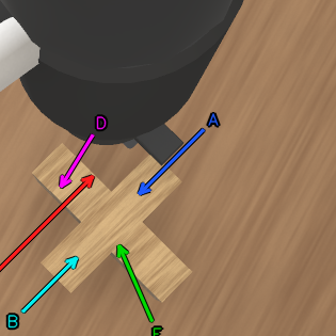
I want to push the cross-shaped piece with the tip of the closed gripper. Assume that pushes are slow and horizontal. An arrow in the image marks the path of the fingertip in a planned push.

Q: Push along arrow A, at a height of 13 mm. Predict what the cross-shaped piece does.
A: It slides along with almost no turn.
